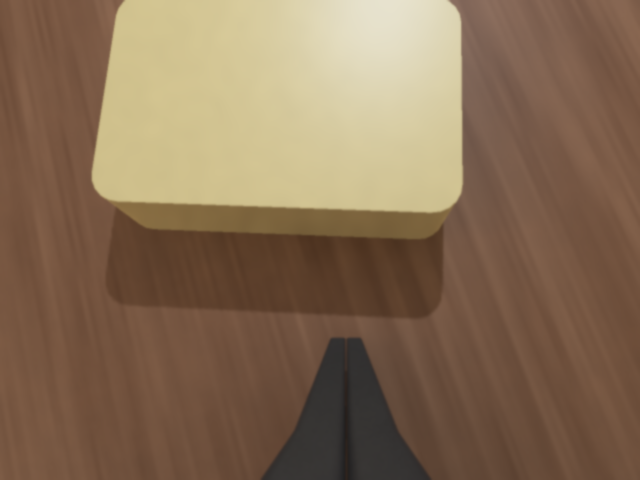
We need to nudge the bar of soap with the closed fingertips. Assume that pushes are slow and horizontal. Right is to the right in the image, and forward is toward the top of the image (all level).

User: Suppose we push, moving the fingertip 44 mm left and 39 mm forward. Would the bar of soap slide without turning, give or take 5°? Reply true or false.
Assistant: false

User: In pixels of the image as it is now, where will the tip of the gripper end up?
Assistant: [173, 195]
